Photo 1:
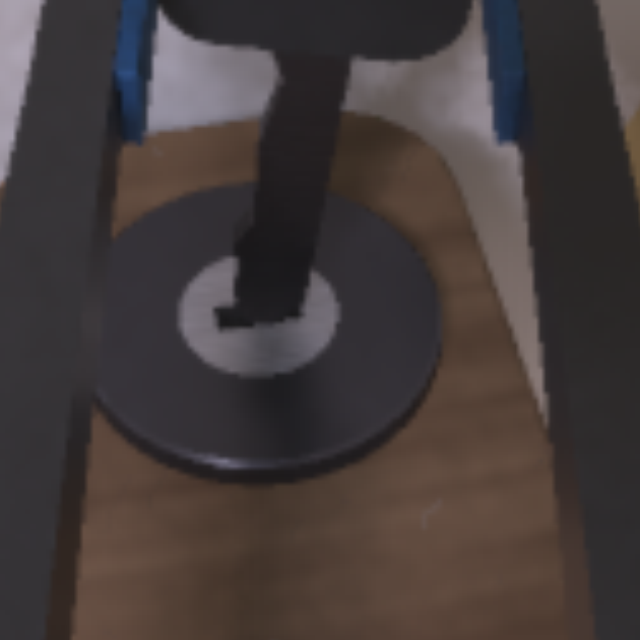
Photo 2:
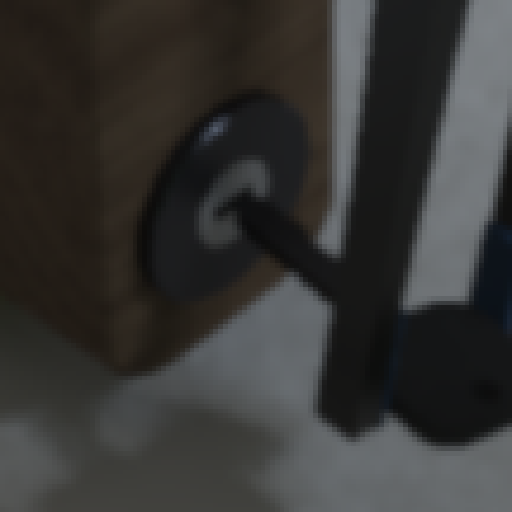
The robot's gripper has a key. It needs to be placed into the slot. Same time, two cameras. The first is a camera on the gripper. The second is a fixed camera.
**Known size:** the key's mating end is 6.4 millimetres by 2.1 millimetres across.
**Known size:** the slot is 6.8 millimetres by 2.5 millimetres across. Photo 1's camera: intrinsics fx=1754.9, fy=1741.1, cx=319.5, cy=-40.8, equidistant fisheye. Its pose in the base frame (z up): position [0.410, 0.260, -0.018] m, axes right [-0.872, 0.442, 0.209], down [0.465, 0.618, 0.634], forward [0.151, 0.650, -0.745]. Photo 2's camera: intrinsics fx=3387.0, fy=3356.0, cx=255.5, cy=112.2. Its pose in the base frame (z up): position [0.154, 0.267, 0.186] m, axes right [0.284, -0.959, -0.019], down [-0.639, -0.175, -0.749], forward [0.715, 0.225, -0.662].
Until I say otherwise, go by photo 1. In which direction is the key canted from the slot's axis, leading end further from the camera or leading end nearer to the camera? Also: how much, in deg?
1 degree nearer
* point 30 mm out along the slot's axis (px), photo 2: (413, 317)
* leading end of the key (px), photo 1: (259, 313)
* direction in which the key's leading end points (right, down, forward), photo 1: [-0.13, 0.77, 0.62]
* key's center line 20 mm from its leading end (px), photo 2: (344, 286)
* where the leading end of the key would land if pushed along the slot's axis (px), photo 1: (259, 323)
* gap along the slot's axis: 1.2 mm
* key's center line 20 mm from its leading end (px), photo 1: (289, 132)
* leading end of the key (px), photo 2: (240, 201)
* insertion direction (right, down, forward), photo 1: [0.00, 0.76, 0.65]
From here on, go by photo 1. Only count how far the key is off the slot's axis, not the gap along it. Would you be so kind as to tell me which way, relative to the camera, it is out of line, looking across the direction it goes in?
Toward the camera
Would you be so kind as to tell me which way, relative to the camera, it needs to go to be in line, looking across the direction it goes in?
Away from the camera
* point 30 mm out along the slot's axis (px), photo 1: (248, 34)
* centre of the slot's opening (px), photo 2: (233, 202)
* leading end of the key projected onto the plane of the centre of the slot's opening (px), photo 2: (233, 196)
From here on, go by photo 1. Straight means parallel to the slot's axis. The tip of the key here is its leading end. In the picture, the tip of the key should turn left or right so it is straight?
right
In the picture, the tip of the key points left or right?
left
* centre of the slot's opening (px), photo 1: (258, 312)
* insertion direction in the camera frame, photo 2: [-0.72, -0.45, 0.53]
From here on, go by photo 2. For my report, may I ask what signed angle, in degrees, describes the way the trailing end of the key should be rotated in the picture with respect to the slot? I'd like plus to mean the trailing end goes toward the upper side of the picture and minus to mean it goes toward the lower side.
+6°
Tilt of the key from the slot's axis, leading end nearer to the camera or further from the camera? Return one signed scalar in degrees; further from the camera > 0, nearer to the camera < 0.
4
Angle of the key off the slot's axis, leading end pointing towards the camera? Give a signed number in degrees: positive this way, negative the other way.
-4
